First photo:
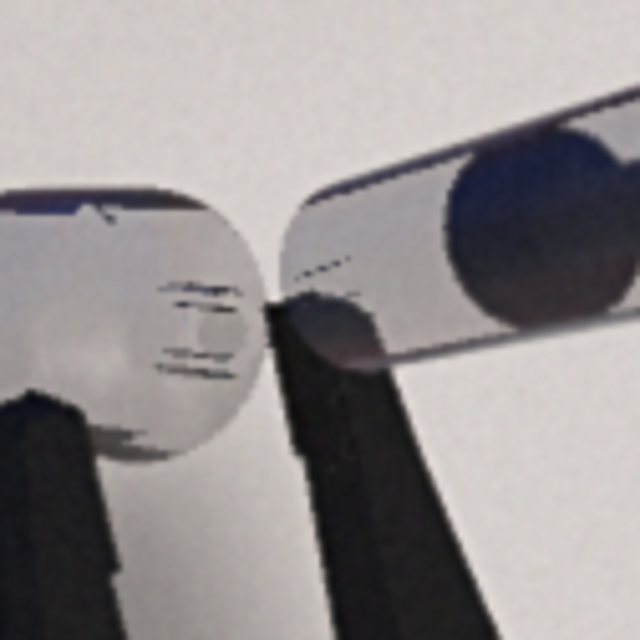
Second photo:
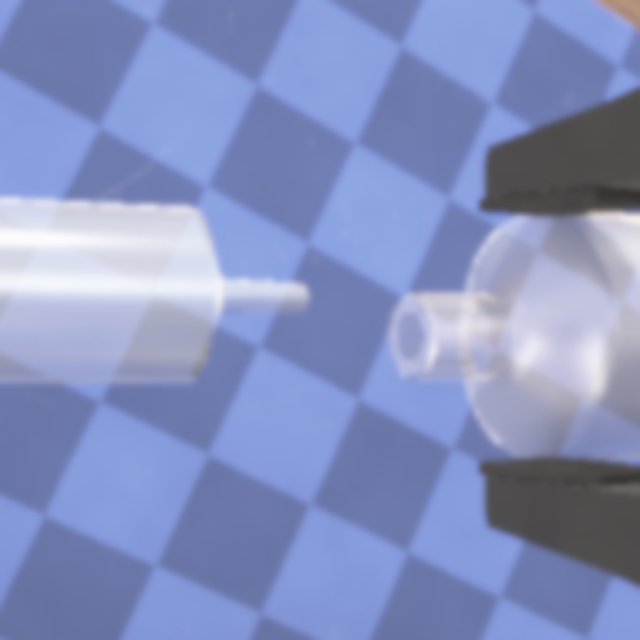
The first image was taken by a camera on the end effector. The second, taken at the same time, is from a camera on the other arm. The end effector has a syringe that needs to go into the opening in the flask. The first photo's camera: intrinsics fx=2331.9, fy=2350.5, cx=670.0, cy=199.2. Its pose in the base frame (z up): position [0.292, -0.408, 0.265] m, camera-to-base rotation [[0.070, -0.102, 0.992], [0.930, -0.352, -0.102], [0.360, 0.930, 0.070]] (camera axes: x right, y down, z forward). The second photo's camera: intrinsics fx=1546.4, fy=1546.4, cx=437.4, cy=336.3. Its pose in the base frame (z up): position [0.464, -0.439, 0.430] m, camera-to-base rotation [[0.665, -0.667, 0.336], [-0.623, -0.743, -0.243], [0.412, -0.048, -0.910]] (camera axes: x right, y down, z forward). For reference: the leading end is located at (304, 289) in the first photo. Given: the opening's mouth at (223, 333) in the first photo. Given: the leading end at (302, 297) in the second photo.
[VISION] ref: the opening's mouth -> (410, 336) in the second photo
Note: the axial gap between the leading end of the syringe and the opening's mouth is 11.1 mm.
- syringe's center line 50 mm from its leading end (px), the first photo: (594, 216)
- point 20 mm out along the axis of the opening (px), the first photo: (323, 344)
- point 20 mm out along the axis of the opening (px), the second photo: (242, 336)
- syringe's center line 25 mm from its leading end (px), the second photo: (63, 291)
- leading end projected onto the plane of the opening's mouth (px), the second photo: (392, 299)
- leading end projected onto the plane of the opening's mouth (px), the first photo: (249, 285)
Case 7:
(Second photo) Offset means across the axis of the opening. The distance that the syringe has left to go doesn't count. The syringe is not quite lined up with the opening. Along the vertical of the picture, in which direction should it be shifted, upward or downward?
Downward
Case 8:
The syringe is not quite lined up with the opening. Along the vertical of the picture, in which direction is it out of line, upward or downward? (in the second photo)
Upward
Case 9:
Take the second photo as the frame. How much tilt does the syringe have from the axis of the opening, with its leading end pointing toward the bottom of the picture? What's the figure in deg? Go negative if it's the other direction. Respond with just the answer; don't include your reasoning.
1
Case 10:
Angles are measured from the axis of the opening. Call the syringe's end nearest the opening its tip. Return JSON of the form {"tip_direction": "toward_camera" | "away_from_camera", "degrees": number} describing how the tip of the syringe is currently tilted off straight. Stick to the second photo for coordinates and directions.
{"tip_direction": "toward_camera", "degrees": 9}
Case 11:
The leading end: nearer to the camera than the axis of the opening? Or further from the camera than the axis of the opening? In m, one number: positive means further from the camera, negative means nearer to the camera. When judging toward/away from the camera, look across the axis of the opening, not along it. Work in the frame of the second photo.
0.0037
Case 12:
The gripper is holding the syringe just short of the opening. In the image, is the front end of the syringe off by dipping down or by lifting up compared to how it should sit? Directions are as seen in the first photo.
down
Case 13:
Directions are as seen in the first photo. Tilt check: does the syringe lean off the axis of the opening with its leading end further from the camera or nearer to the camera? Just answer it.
further
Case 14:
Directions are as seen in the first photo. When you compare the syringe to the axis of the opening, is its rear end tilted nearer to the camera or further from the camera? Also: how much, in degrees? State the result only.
nearer, 3°
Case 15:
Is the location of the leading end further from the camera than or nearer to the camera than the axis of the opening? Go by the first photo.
further
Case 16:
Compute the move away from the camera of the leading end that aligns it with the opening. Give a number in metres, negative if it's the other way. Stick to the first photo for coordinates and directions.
-0.0024
